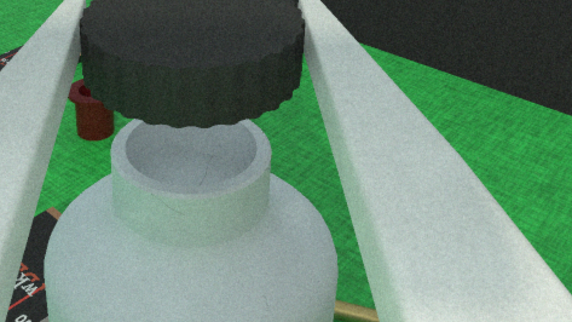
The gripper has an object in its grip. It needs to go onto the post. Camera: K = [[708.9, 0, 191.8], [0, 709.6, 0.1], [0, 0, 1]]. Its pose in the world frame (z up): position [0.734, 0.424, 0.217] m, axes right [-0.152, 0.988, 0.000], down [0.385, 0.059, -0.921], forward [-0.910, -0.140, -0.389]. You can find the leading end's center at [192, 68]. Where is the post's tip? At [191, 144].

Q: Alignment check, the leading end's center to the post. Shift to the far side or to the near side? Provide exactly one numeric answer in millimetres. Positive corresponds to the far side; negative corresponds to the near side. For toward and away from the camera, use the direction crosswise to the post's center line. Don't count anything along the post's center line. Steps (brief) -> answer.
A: Leading end at [192, 68], post at [191, 144]
Gap along the axis ≈ 30.4 mm
Pushed straight on, it lands at [192, 180]
Its miss has a component of 35.8 px to the near side
Scale that way ≈ 2.41 px/mm
Offset = 35.8 / 2.41 = 14.9 mm
Answer: 14.9

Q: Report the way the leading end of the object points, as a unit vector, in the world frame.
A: [0.00, 0.00, -1.00]

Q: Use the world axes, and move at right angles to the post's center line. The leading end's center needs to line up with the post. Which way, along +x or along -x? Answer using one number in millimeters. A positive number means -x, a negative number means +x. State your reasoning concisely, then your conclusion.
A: Move right ≈ -0.3 mm, along [-0.15, 0.99, 0.00]
Move to the far side ≈ 14.9 mm, along [-0.99, -0.15, 0.00]
x: -0.3 × -0.15 + 14.9 × -0.99 = -14.7 mm
Answer: 14.7

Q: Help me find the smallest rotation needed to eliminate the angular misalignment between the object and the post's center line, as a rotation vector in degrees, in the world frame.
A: [0, 0, 0]

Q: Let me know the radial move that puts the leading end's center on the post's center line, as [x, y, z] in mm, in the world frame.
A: [-14.7, -2.5, 0.0]

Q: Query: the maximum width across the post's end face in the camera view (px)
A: 154

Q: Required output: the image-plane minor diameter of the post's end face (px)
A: 89

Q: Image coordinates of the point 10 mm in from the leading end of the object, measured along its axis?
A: [192, 27]

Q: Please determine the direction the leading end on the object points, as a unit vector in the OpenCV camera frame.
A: [0.00, 0.92, 0.39]

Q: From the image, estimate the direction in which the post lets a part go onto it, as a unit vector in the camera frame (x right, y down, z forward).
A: [0.00, 0.92, 0.39]

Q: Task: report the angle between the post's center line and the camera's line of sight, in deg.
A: 56

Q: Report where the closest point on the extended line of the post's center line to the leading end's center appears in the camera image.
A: [190, 38]

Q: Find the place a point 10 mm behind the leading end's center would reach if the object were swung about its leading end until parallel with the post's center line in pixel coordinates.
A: [192, 27]
